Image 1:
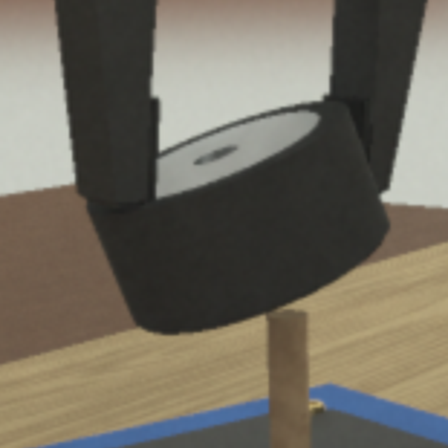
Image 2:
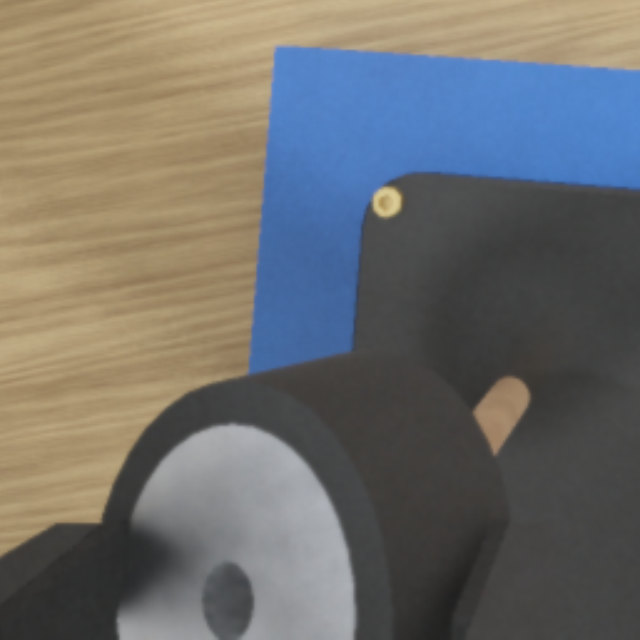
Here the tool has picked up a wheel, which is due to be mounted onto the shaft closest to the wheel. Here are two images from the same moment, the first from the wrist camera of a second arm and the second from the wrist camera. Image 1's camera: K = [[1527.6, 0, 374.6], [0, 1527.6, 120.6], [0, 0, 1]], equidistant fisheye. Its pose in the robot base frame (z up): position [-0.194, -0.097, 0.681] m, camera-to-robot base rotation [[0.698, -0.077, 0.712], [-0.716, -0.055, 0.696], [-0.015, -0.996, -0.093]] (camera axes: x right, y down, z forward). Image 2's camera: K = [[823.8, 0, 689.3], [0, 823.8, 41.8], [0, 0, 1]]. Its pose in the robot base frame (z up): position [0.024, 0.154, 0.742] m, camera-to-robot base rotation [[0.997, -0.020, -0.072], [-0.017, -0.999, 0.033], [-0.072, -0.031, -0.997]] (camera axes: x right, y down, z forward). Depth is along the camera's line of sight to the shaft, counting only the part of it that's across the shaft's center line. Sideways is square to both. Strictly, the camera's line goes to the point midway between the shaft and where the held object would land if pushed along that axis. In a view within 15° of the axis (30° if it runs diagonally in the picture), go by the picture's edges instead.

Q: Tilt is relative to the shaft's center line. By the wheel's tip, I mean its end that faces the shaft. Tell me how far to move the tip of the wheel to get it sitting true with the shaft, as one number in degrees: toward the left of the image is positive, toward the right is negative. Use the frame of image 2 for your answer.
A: 20°
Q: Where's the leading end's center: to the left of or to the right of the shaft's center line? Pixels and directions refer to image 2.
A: Left
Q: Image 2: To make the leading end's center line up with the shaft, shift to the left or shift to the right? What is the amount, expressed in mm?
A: 4.4 mm right
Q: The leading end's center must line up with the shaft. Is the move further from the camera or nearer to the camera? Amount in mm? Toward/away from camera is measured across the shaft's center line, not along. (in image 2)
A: 6.3 mm nearer
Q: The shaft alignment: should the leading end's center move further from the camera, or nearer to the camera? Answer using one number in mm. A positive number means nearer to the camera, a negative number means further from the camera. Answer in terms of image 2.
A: 6.3
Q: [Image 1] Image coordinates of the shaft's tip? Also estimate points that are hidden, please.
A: (287, 314)
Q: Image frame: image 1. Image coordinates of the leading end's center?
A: (261, 272)
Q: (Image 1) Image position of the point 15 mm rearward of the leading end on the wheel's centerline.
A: (229, 191)
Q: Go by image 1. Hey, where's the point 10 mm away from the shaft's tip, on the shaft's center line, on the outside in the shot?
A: (285, 257)
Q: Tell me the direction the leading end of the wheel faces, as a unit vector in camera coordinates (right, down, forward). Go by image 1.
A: [0.34, 0.92, 0.21]
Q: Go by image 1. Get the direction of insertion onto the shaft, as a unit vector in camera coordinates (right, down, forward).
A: [0.01, 1.00, 0.09]
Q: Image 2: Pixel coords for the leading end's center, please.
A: (371, 529)
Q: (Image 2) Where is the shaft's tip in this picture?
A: (448, 481)
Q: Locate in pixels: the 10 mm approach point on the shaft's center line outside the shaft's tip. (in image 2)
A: (420, 519)
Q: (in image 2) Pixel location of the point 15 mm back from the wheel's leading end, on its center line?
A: (277, 576)
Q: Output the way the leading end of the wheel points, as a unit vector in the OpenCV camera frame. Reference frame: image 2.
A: [0.38, 0.17, 0.91]
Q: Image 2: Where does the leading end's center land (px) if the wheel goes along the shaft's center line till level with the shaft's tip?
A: (398, 495)
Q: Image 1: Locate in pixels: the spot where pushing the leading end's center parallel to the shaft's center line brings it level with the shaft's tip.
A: (263, 323)
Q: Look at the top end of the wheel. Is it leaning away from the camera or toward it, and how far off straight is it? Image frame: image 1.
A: Toward the camera, 6 degrees
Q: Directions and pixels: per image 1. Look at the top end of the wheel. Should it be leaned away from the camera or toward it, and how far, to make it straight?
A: Away from the camera, 6 degrees
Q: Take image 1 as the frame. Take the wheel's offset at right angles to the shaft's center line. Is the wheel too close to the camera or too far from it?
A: Too close
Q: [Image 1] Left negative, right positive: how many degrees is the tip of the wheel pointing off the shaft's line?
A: 19°
